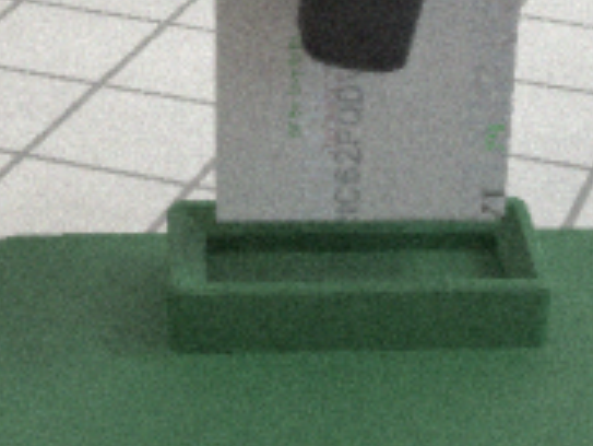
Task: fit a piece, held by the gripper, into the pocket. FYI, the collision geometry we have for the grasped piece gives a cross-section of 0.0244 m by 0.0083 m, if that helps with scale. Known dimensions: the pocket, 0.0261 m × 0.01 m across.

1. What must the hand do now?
It's lined up and straight, so guide it straight in.

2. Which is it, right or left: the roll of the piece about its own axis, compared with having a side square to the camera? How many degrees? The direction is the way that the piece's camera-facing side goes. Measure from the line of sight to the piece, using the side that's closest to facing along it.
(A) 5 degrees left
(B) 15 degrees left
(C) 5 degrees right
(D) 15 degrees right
C
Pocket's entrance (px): (355, 240)
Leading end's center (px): (357, 203)
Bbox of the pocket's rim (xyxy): [204, 212, 511, 270]
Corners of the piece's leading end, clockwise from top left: (223, 185), (484, 183), (495, 220), (224, 223)
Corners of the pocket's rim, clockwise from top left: (204, 215), (495, 212), (511, 266), (206, 270)
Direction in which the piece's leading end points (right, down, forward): [-0.04, 0.87, 0.49]
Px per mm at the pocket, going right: 11.5
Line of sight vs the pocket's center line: 61 degrees
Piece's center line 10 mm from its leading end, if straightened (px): (361, 97)
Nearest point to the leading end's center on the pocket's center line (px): (356, 203)
